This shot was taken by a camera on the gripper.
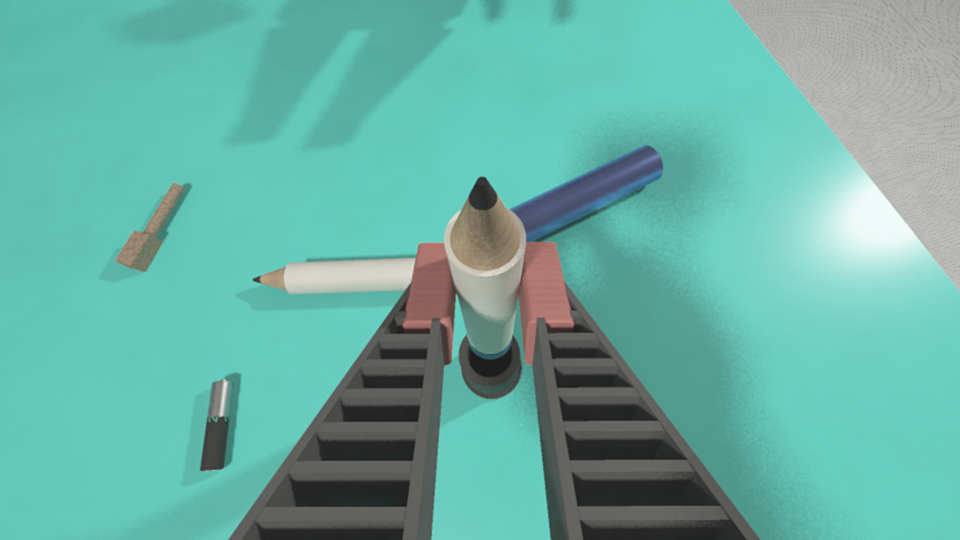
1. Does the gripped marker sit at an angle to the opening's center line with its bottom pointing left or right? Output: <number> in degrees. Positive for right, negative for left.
-1.1
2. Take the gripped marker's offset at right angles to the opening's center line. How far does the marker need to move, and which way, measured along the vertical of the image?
3.4 mm toward the bottom
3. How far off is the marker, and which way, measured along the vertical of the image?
3.4 mm toward the top
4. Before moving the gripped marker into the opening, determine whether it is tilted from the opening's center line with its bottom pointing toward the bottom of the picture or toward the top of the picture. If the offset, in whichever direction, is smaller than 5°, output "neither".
neither
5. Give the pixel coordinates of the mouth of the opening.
(489, 354)
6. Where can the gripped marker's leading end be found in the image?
(490, 338)
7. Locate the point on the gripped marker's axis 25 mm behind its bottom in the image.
(489, 322)
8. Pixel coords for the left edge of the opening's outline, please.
(467, 354)
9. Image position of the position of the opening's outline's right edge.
(511, 354)
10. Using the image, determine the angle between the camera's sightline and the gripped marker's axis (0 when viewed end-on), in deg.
13.3
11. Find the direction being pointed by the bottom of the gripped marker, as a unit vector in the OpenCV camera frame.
[0.03, 0.38, 0.93]
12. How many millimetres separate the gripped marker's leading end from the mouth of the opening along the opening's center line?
Hard to tell from nearly end-on: roughly 7 to 29 mm. A side view would settle it.
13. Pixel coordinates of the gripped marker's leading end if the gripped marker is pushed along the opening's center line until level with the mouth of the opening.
(491, 347)
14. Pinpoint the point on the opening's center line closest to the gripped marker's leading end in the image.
(487, 346)
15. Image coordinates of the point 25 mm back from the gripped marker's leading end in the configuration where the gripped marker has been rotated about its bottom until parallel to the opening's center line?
(488, 323)
